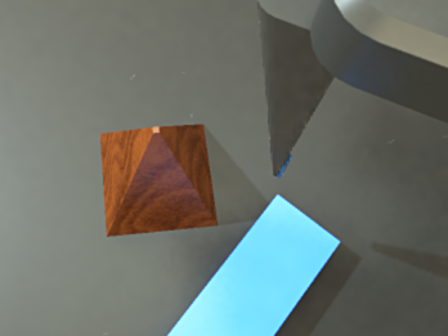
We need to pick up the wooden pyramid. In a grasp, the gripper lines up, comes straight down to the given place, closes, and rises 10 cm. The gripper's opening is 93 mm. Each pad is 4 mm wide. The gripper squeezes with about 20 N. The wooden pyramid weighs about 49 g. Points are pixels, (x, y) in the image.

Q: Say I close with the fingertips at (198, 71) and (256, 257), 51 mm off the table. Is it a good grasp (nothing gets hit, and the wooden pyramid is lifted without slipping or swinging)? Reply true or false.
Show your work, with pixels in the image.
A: Way in: clear.
Between the pads: nothing. They close 18 mm to the side of it.
Answer: false
